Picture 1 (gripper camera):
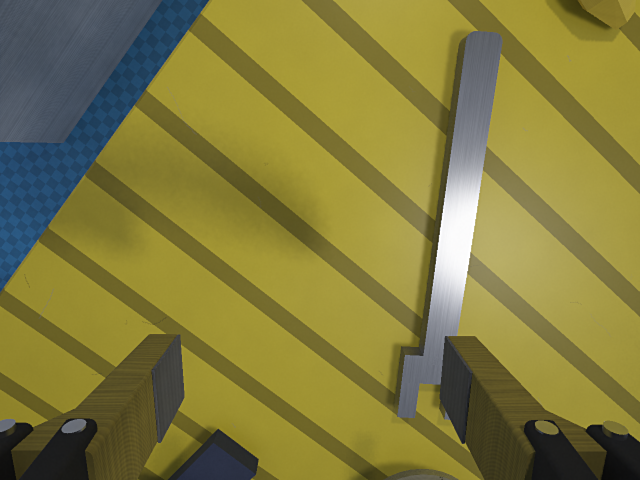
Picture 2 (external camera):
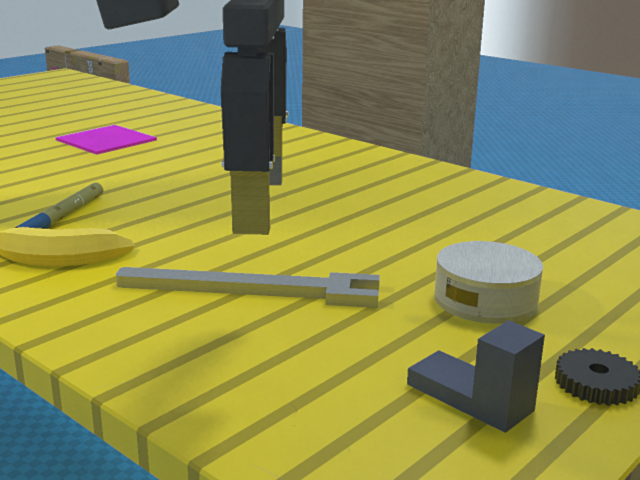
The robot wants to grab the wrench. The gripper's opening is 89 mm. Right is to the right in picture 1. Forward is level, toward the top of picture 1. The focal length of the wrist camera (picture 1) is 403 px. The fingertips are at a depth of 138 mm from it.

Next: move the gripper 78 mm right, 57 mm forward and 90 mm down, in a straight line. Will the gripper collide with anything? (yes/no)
no

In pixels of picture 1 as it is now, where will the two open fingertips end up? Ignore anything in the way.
(377, 178) and (543, 180)

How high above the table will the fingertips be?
15 mm

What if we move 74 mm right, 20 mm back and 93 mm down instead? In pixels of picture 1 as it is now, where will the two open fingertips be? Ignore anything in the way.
(364, 311) and (516, 312)

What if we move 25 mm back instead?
(189, 429) and (438, 429)

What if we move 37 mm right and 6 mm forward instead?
(291, 349) and (551, 350)

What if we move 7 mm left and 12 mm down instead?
(172, 349) and (412, 350)
